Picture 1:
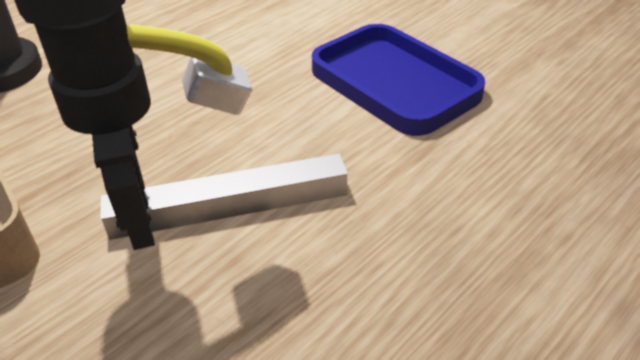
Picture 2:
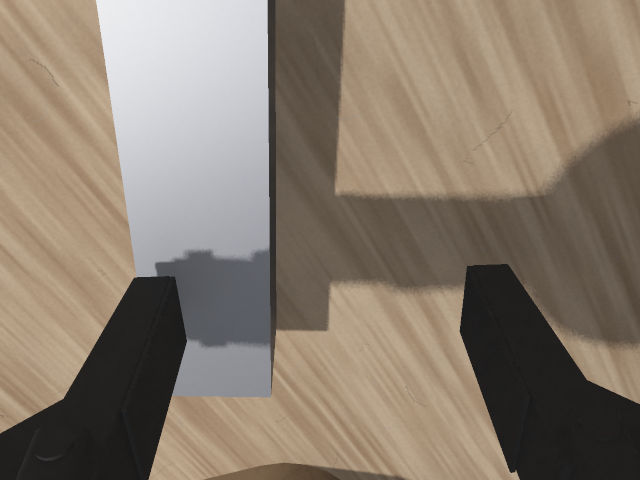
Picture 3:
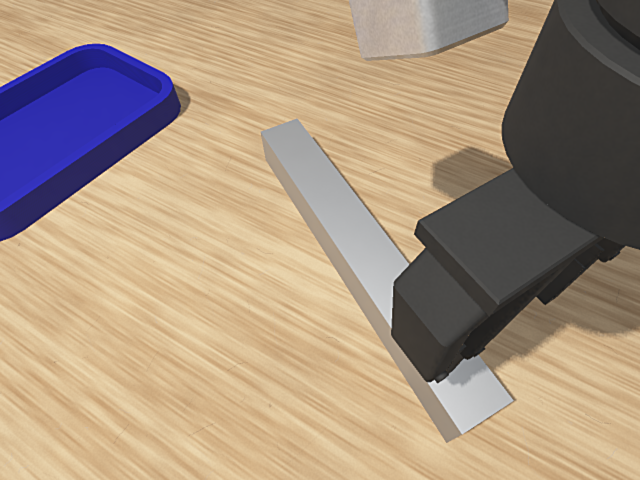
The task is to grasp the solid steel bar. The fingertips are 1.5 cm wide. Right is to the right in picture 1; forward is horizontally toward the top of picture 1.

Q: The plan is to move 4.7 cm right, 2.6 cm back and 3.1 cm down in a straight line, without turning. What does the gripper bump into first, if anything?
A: The solid steel bar
